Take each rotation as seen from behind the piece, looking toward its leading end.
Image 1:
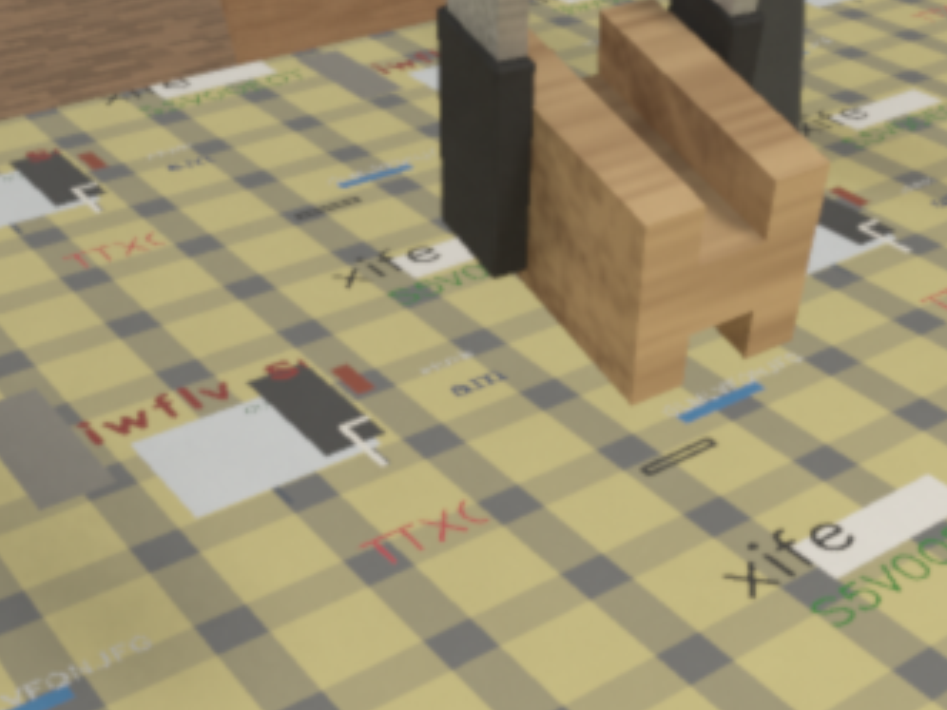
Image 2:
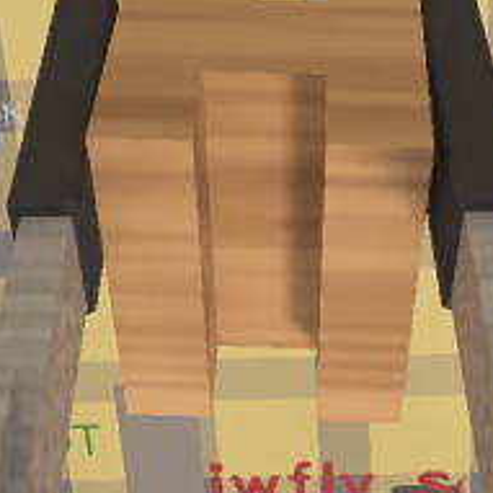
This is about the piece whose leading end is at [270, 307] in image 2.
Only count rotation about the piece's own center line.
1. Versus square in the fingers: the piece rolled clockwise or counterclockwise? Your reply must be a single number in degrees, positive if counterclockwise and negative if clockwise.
-3.3

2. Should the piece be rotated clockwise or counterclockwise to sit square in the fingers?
Counterclockwise
